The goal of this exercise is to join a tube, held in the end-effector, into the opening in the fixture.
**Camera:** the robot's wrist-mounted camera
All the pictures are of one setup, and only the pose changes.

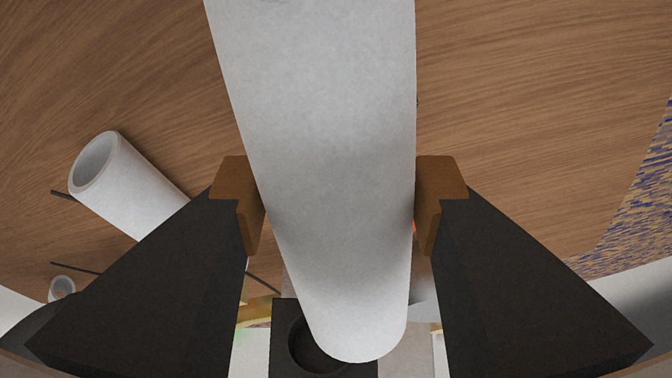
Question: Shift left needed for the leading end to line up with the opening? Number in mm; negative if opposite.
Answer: 18.2
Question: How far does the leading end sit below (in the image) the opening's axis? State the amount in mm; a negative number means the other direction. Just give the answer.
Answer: 0.5

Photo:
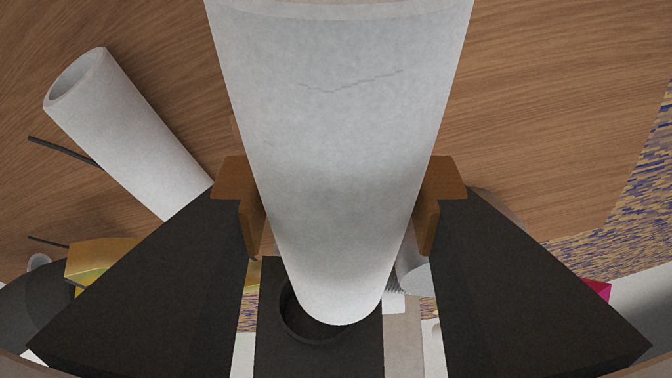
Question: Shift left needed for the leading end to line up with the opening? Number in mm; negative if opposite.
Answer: 9.5
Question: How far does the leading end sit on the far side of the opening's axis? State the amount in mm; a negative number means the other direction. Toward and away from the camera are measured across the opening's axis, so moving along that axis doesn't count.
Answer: 0.3
